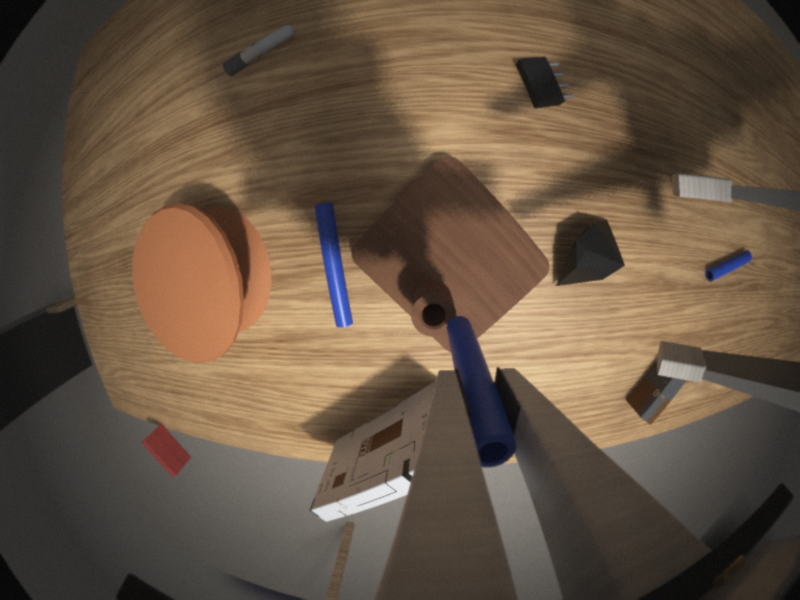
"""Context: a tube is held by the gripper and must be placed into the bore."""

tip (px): [459, 327]
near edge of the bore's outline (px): [431, 304]
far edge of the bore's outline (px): [435, 327]
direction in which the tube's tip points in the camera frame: [0.05, -0.32, 0.95]
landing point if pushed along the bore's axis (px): [457, 320]
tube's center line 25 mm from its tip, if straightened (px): [465, 352]
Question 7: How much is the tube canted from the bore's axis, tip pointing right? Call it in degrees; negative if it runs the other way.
-1
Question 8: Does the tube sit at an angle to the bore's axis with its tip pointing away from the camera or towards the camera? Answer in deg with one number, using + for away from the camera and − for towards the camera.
-1
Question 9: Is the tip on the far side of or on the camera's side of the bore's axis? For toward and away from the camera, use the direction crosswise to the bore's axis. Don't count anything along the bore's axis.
far side
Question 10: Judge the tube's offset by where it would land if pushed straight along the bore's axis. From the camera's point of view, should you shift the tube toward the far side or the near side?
The near side
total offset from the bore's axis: 11.8 mm
